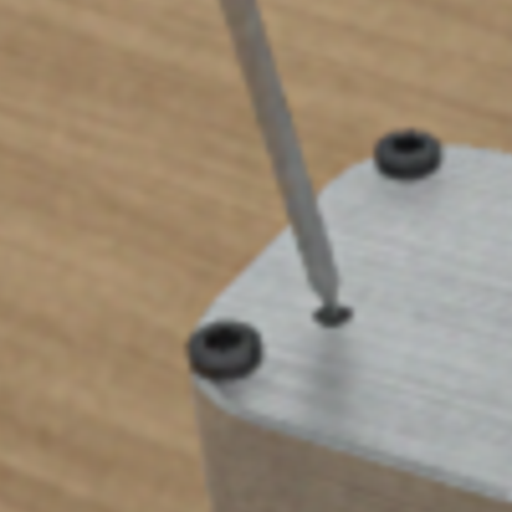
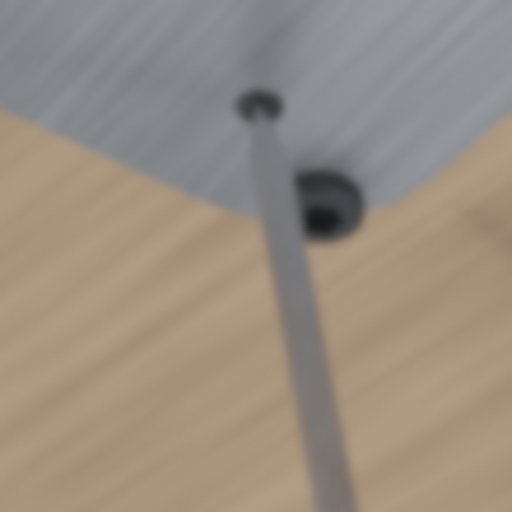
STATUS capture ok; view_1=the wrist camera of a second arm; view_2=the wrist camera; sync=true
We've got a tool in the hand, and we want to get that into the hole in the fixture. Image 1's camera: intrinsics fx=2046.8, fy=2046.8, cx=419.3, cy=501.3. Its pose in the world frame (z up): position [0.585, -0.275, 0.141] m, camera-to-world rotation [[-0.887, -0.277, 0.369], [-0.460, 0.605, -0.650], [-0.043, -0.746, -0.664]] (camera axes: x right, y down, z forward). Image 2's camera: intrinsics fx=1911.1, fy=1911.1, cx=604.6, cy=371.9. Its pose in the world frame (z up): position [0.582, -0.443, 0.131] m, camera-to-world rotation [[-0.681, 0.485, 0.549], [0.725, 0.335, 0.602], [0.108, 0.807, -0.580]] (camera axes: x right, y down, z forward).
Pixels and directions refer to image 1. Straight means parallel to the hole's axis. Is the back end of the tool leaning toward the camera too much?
Yes
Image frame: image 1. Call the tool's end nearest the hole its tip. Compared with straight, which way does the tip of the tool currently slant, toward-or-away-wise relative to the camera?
Away from the camera
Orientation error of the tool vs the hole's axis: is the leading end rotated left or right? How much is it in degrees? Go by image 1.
right, 9 degrees
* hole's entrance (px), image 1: (332, 315)
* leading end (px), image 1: (334, 313)
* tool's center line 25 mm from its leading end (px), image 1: (261, 77)
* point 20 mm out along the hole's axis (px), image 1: (313, 100)
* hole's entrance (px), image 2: (259, 107)
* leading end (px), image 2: (259, 107)
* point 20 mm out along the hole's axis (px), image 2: (260, 353)
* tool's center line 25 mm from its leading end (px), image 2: (325, 453)
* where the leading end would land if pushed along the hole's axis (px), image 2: (259, 105)
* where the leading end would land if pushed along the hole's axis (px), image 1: (334, 315)
